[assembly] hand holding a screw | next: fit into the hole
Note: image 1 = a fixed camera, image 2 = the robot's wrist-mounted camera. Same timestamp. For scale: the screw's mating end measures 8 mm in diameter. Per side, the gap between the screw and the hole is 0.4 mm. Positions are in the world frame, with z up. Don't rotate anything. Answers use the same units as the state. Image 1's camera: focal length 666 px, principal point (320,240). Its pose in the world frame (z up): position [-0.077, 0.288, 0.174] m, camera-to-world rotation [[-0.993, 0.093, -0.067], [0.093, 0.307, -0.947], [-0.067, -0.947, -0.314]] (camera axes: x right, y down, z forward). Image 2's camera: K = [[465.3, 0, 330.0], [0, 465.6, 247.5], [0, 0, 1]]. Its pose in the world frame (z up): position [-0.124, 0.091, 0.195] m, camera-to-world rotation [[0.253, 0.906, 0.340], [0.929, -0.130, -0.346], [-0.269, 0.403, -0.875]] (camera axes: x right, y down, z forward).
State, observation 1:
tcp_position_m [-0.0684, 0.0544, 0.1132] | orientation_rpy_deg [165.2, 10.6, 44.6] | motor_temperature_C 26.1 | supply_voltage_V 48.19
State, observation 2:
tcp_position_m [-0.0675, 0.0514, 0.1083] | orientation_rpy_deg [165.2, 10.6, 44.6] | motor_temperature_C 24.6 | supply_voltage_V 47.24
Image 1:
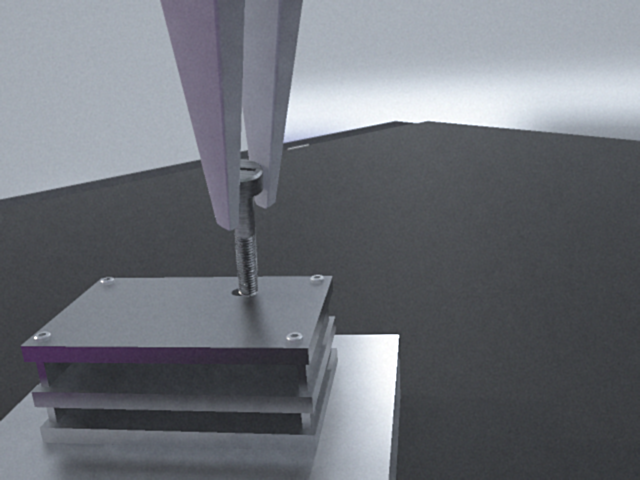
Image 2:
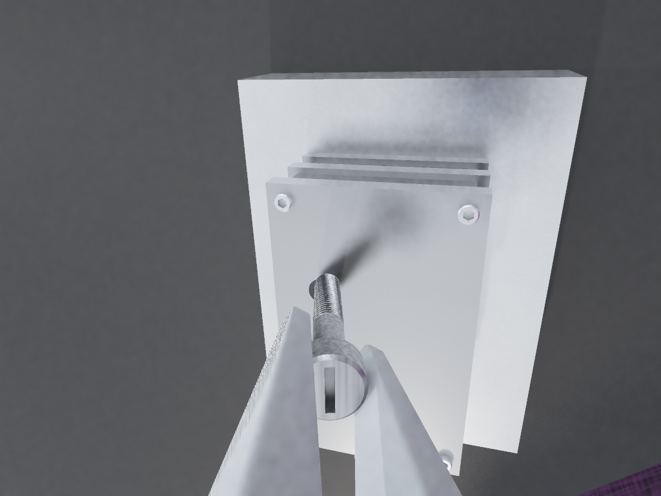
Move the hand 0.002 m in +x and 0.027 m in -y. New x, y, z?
[-0.0655, 0.0244, 0.1083]

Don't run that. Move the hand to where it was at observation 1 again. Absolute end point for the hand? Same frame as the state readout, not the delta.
[-0.0684, 0.0544, 0.1132]

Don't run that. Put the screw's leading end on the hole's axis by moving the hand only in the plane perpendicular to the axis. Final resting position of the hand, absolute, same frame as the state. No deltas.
[-0.0647, 0.0484, 0.1083]
